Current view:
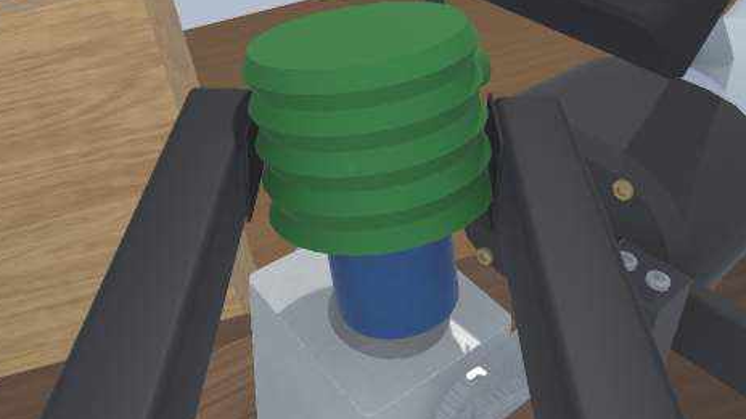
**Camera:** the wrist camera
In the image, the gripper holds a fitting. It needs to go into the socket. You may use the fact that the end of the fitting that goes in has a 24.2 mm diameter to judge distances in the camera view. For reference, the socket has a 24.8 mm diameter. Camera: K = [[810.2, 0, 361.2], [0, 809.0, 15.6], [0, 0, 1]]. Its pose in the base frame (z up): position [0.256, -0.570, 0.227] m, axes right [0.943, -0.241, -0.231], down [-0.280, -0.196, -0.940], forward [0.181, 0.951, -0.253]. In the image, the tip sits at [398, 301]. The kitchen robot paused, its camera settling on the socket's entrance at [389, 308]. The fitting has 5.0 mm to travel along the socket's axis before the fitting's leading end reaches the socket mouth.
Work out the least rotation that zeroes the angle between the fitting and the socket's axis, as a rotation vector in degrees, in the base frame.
[14, 6, -1]

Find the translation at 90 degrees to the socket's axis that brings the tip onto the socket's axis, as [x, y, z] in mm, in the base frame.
[-0.7, 3.0, 0.9]
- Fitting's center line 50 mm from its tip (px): [361, 61]
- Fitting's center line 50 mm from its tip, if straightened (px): [409, 83]
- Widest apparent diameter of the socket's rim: 123 px
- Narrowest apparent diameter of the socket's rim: 94 px

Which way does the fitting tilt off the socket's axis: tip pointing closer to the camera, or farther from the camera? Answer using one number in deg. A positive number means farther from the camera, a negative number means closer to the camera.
-11.2

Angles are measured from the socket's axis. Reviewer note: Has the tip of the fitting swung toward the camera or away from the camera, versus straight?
The tip has swung 11.2° toward the camera.
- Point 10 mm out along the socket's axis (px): [390, 271]
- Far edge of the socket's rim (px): [391, 264]
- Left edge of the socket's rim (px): [328, 304]

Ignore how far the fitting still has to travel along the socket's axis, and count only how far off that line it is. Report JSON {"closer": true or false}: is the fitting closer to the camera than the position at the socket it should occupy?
{"closer": true}

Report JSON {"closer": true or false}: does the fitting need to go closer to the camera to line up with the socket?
{"closer": false}
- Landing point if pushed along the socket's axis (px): [397, 319]
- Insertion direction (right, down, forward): [-0.02, 0.90, 0.45]
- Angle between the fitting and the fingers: 98.9 deg
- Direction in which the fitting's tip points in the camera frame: [0.15, 0.96, 0.25]

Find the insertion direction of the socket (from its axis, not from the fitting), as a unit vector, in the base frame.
[-0.19, 0.25, -0.95]

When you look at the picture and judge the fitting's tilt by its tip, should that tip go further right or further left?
The tip should go further left.

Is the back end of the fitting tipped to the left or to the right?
left
